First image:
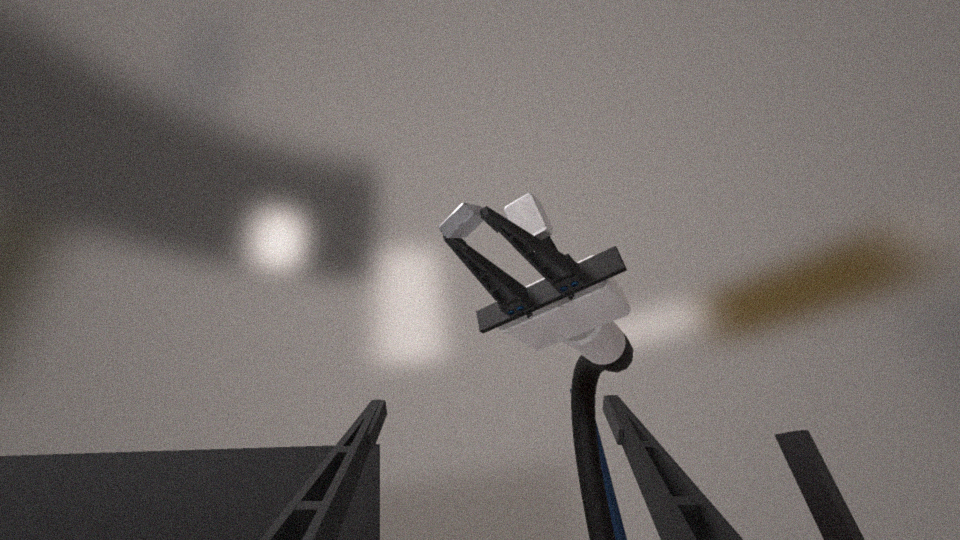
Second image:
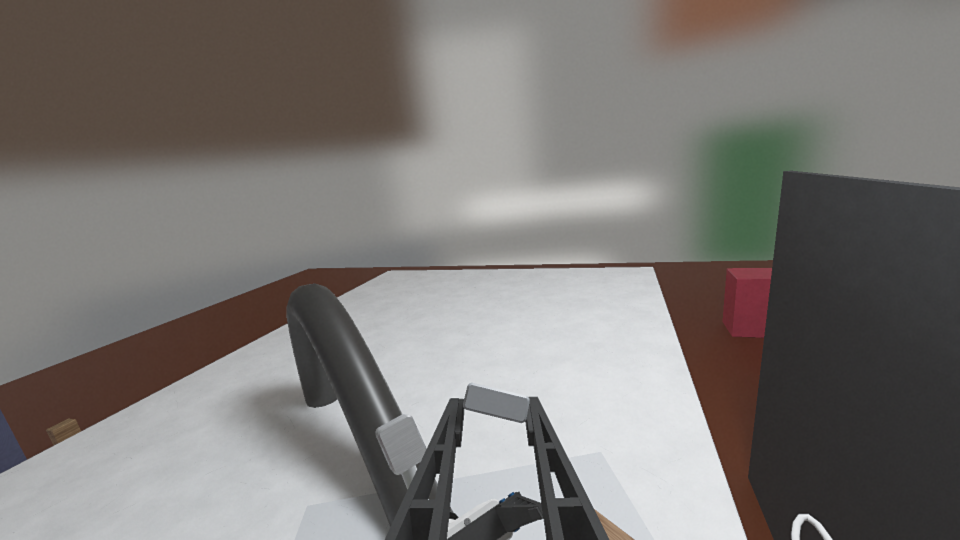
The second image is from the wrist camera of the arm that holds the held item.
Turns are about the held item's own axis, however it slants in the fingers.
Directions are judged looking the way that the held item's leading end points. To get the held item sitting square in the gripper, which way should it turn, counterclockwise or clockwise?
counterclockwise
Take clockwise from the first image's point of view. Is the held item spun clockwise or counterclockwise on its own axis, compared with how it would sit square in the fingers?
counterclockwise
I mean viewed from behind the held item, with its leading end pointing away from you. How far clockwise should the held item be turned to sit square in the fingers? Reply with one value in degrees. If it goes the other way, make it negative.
-14
